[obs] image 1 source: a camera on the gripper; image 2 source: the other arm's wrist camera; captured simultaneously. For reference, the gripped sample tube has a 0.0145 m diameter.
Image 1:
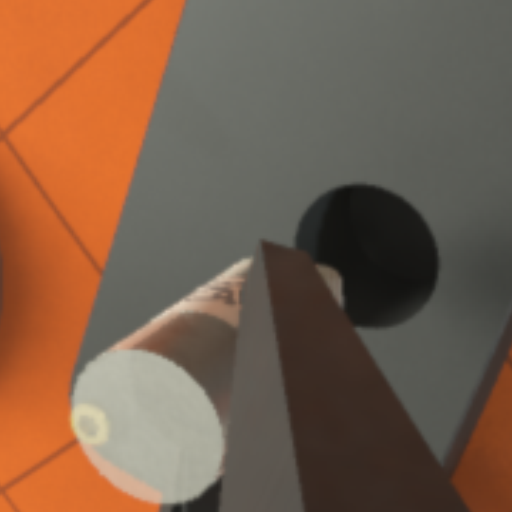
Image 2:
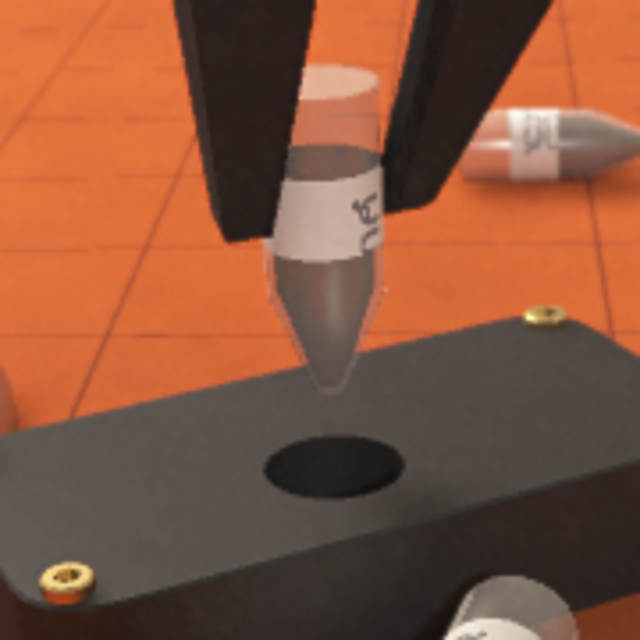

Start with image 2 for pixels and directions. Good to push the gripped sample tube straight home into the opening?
Yes. It's lined up and straight, so push it straight in.
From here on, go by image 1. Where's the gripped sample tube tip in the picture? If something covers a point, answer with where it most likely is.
(325,282)
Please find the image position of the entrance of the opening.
(365,257)
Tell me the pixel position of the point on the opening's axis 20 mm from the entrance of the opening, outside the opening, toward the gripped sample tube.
(295,316)
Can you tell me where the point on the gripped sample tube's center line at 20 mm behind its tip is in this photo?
(246,347)
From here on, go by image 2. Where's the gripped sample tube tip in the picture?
(330,388)
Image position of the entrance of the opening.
(334,466)
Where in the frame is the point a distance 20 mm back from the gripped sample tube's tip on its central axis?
(323,237)
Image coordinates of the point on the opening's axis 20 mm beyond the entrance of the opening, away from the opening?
(328,319)
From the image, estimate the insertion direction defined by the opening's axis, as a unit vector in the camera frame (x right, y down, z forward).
[0.04, 0.94, 0.35]
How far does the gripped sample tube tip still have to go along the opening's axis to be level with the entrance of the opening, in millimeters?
10.4 mm
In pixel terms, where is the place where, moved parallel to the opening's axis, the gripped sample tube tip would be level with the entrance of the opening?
(333,463)
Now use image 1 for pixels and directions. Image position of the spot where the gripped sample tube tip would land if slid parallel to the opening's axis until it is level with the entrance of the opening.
(360,253)
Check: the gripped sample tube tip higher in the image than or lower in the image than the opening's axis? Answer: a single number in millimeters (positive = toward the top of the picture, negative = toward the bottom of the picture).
0.5
